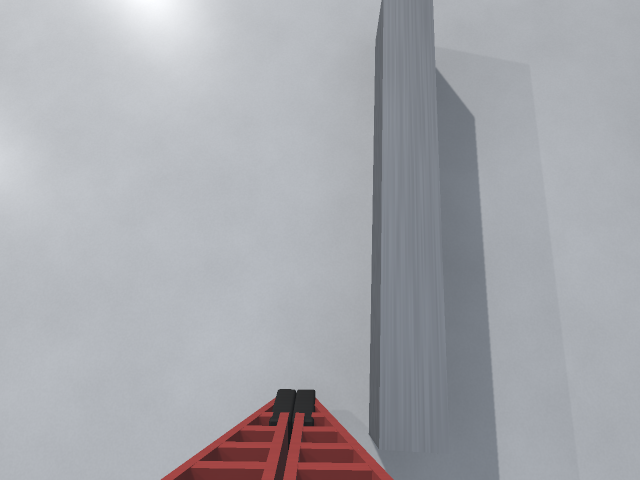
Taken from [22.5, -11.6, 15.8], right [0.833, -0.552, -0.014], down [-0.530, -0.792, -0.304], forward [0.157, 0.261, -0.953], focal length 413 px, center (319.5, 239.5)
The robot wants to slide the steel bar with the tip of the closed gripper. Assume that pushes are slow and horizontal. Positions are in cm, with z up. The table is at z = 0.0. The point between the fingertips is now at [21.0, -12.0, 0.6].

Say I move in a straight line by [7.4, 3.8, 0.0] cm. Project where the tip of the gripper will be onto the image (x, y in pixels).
[400, 210]

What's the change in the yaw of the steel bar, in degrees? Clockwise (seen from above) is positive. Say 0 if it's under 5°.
-19

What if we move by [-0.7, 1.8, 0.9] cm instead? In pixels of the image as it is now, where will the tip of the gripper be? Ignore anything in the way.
[246, 373]

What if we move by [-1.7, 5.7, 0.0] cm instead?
[174, 298]
